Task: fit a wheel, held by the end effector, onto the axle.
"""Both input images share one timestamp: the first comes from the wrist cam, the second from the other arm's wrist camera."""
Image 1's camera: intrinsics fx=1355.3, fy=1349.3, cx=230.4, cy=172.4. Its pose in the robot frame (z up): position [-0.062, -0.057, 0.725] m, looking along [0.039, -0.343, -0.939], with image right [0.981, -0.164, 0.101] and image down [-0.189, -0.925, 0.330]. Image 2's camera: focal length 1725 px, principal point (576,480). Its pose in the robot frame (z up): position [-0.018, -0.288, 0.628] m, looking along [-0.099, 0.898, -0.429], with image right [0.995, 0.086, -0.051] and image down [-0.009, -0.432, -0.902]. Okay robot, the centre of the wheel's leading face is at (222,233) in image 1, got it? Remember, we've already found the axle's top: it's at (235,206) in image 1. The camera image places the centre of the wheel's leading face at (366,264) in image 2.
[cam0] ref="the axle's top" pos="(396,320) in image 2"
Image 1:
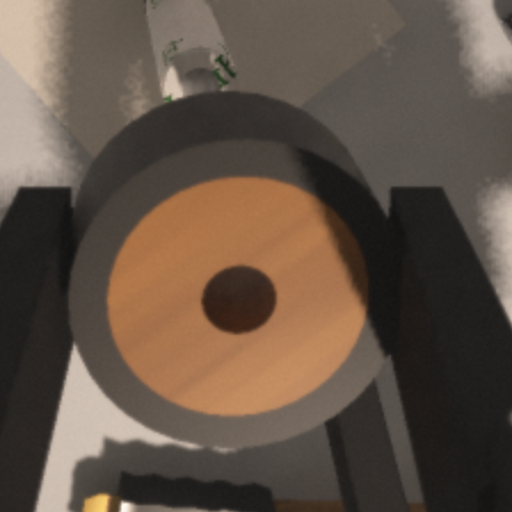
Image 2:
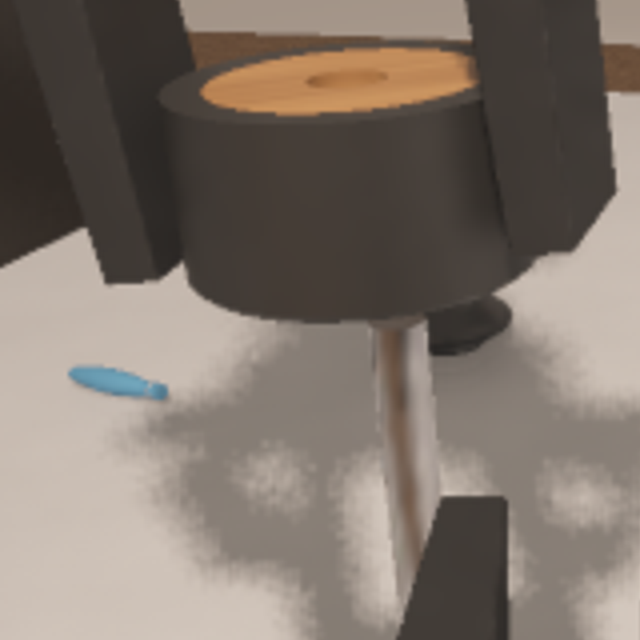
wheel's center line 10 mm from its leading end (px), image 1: (230,266)
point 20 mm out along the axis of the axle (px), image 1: (254,269)
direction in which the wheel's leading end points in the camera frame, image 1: [-0.10, -0.33, 0.94]
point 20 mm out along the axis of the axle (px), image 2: (377,133)
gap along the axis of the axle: 6.4 mm
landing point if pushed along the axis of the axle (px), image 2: (372,322)
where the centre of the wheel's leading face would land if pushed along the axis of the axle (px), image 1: (217,214)
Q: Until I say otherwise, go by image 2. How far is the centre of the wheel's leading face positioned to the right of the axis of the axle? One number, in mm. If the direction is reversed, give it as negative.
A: -2.5
